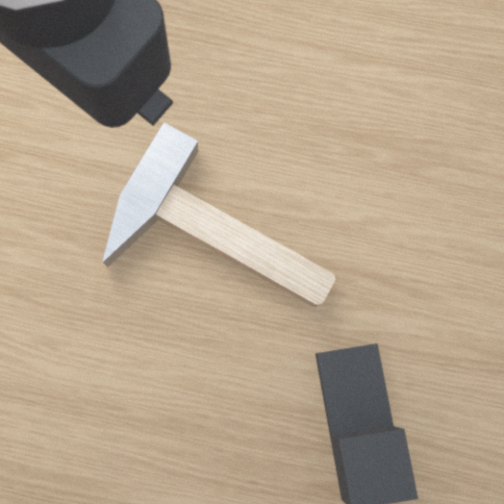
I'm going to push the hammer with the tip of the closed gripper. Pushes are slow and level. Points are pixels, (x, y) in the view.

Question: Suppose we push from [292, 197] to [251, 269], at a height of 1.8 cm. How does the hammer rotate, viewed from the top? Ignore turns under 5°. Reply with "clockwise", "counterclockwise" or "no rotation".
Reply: clockwise
